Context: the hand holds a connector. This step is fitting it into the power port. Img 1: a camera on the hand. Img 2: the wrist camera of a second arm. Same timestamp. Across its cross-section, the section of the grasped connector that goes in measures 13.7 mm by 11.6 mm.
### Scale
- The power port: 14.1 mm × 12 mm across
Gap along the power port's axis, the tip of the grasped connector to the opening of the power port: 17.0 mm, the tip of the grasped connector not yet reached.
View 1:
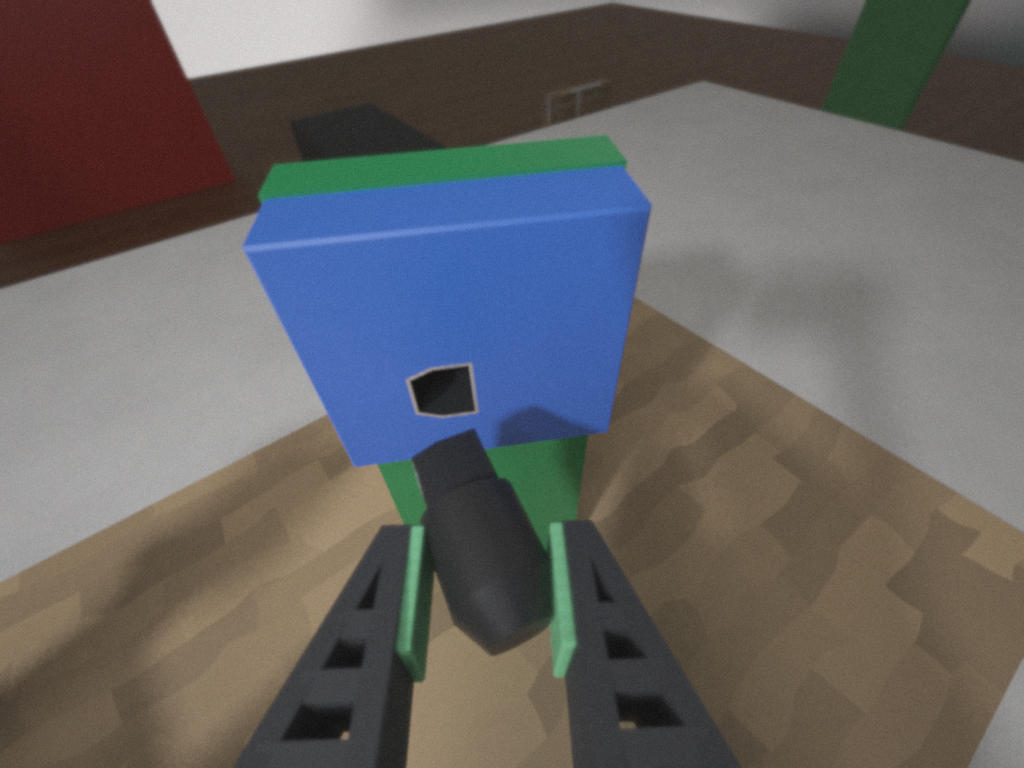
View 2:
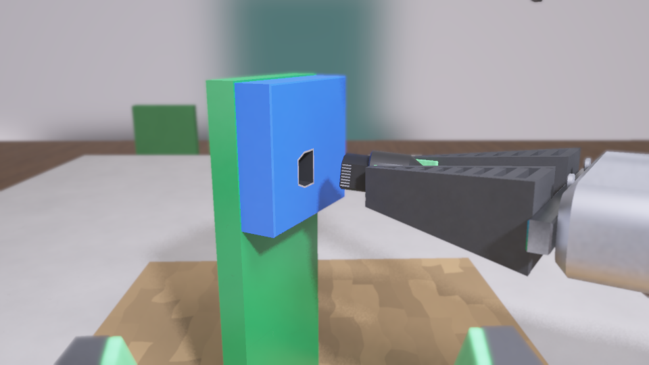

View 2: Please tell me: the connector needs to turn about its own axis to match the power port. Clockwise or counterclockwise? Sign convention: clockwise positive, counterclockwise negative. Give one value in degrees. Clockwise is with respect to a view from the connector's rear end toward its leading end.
-3

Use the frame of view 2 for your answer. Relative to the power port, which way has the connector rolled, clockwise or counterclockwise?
clockwise

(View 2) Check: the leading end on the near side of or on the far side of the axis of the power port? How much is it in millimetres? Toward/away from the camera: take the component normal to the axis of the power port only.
near side, 0.5 mm

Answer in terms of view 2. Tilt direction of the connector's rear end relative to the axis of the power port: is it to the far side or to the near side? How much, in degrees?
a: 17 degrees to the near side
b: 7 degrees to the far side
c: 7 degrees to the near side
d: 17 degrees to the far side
d

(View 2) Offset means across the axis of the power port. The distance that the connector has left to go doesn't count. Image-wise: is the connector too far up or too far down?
Too far up
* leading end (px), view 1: (445, 459)
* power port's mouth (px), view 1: (443, 393)
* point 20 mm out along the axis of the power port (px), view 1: (448, 475)
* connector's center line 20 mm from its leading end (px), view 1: (488, 561)
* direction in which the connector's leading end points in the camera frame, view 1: [-0.42, -0.71, 0.56]
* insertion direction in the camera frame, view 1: [-0.14, -0.72, 0.68]
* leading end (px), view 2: (342, 171)
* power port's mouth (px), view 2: (306, 169)
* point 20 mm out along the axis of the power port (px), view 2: (349, 174)
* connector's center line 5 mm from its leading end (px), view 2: (354, 173)
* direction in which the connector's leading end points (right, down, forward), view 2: [-0.98, -0.13, 0.17]
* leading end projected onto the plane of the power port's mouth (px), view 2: (305, 167)
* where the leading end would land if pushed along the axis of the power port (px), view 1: (441, 390)
